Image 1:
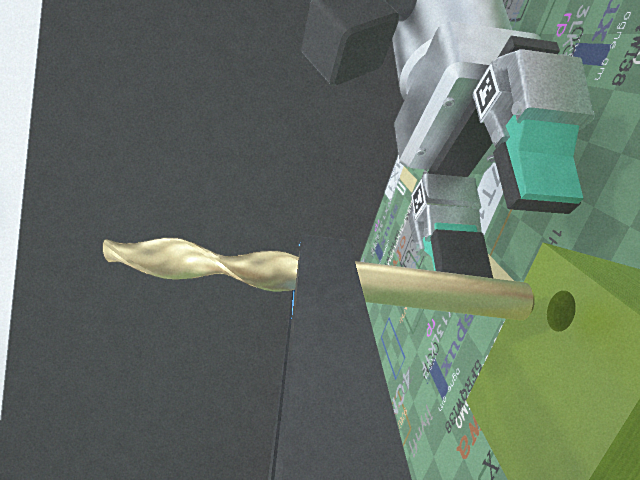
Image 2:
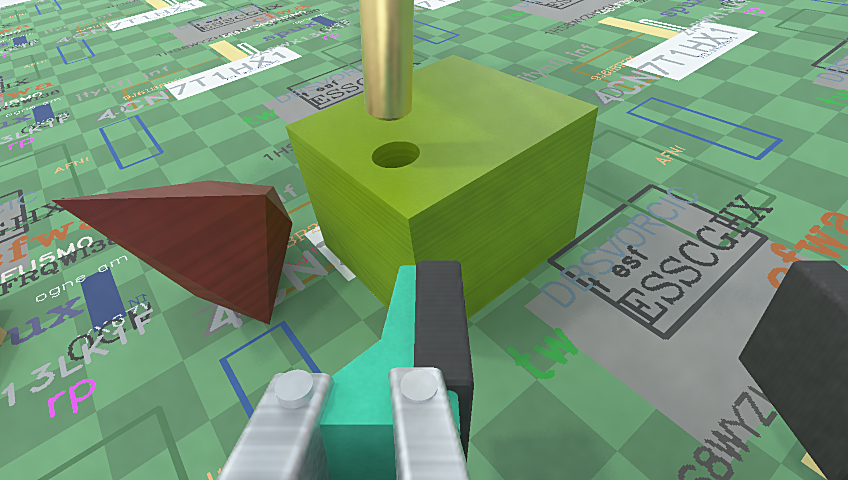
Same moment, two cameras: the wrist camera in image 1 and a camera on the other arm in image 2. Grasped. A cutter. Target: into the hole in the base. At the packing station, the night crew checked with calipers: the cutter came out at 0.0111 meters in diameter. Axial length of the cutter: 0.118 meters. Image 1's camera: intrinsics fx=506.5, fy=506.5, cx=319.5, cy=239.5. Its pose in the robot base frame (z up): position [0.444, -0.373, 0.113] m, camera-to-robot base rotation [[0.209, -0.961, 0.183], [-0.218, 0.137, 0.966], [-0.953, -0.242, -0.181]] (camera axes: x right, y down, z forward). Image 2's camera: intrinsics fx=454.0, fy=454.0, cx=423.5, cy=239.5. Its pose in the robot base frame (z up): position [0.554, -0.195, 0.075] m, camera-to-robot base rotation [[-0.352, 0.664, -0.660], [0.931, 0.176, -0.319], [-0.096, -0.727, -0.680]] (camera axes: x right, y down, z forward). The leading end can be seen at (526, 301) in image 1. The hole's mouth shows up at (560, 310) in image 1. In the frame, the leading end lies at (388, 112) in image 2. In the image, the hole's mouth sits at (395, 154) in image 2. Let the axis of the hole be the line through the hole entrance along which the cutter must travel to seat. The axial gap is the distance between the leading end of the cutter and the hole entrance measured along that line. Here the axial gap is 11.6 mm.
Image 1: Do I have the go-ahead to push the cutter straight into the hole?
No. Swing the cutter's tail end 7° toward the top of the picture and 5° nearer to the camera, pivoting on its leading end. Then slide it straight in.
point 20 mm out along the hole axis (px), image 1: (500, 295)
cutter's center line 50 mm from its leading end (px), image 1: (357, 281)
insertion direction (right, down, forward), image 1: [0.95, 0.24, 0.18]
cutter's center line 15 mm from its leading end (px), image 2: (387, 46)
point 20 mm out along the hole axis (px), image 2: (383, 77)
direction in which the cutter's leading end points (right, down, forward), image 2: [-0.04, 0.77, 0.64]
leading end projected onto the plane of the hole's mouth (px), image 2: (395, 154)
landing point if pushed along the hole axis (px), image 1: (560, 310)
